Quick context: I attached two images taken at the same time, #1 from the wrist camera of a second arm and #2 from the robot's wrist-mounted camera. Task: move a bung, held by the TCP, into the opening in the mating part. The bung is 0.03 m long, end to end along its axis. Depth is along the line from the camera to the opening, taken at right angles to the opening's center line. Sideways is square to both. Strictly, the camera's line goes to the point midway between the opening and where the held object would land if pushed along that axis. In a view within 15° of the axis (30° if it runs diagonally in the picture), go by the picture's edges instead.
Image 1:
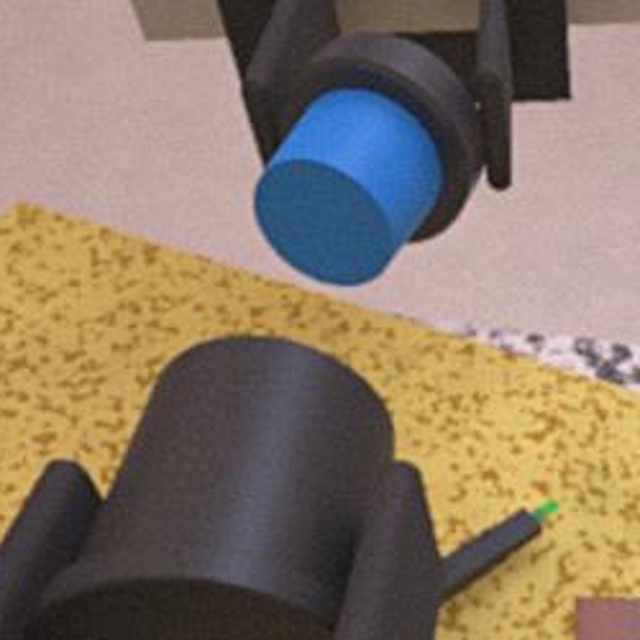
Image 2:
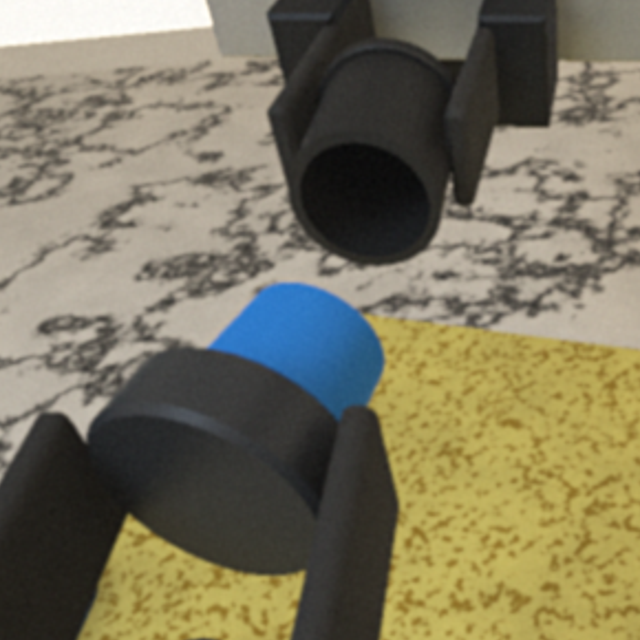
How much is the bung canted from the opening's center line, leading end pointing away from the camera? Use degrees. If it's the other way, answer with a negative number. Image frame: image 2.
-6
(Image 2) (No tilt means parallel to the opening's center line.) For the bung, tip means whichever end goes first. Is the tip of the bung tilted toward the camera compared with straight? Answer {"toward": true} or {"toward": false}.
{"toward": true}
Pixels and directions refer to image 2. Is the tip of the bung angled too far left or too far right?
Too far right
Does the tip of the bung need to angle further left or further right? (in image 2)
Further left
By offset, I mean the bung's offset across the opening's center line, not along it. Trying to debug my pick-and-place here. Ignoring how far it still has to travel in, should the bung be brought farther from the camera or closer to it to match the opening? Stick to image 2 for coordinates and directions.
Farther
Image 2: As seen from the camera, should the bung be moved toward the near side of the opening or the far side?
far
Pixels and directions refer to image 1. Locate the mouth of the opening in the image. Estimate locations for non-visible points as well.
(276, 428)
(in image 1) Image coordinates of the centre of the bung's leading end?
(323, 226)
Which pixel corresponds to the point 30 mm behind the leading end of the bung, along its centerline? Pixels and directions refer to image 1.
(395, 127)
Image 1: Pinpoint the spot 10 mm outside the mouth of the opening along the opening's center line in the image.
(292, 373)
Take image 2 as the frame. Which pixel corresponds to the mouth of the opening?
(365, 203)
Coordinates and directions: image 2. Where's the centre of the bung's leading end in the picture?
(317, 341)
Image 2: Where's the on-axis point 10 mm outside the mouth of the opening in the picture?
(355, 235)
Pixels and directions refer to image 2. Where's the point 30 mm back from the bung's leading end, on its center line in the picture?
(206, 502)
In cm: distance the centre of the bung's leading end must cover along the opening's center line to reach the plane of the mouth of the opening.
3.98 cm
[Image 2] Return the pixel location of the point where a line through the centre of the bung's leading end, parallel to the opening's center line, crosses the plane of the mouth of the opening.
(366, 191)
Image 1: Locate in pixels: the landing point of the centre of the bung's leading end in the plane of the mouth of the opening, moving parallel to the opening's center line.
(266, 414)
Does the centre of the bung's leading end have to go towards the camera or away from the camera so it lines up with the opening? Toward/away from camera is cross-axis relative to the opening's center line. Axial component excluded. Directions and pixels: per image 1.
Away
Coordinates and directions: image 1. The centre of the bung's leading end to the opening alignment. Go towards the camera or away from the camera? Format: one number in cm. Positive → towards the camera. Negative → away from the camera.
-0.17
